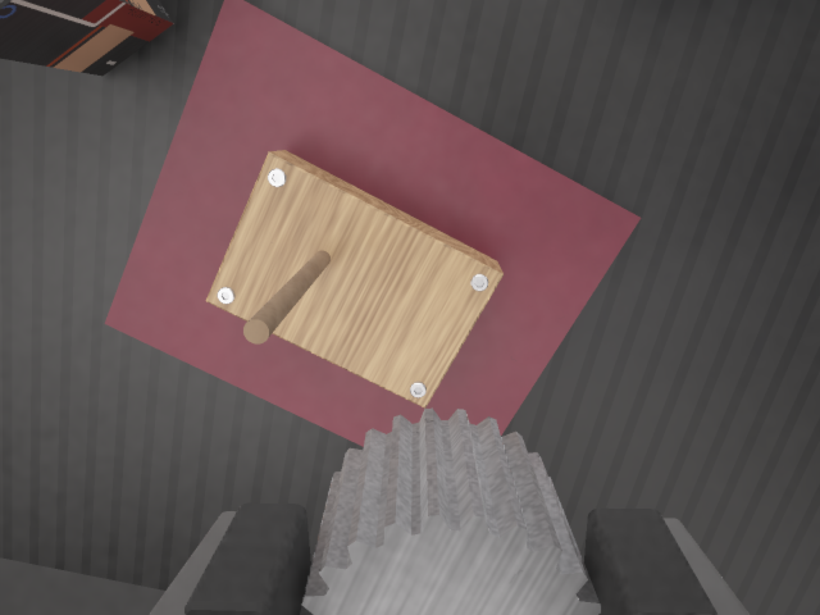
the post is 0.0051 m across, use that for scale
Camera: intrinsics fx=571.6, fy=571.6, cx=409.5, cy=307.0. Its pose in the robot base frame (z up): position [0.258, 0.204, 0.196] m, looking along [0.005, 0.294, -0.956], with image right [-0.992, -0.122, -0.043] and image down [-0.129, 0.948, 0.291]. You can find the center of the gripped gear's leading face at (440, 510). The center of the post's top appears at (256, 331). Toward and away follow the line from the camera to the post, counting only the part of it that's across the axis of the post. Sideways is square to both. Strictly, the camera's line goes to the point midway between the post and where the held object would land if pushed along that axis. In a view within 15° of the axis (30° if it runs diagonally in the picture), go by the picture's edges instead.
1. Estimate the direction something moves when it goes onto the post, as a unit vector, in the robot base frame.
[0.00, 0.00, -1.00]
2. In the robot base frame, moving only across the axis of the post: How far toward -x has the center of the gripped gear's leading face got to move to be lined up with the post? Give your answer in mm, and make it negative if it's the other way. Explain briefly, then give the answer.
Move to the right ≈ -38.7 mm, along [-0.97, 0.23, 0.00]
Move further from the camera ≈ -1.6 mm, along [0.23, 0.97, 0.00]
x: -38.7 × -0.97 + -1.6 × 0.23 = 37.2 mm
Answer: -37.2
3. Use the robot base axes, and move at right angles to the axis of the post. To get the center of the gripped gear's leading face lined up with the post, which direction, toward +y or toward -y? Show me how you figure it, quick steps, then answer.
Move to the right ≈ -38.7 mm, along [-0.97, 0.23, 0.00]
Move further from the camera ≈ -1.6 mm, along [0.23, 0.97, 0.00]
y: -38.7 × 0.23 + -1.6 × 0.97 = -10.5 mm
Answer: -y
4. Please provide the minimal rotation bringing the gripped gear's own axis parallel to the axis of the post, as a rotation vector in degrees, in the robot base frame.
[0, 2, 0]
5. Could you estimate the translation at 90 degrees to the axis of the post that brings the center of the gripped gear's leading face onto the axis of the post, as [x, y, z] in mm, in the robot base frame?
[37.2, -10.5, 0.0]
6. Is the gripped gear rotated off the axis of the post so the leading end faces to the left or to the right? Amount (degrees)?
2 deg left
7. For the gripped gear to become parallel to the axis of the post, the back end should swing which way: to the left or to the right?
left
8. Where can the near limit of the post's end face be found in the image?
(259, 320)
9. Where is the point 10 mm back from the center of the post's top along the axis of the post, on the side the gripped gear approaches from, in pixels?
(239, 350)
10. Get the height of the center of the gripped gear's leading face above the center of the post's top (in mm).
33.2
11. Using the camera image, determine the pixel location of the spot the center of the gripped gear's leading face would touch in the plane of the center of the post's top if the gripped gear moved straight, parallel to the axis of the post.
(439, 405)
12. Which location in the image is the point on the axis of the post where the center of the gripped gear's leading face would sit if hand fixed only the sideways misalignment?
(184, 411)
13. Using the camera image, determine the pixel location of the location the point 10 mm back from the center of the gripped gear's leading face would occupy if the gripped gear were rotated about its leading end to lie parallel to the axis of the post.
(441, 560)
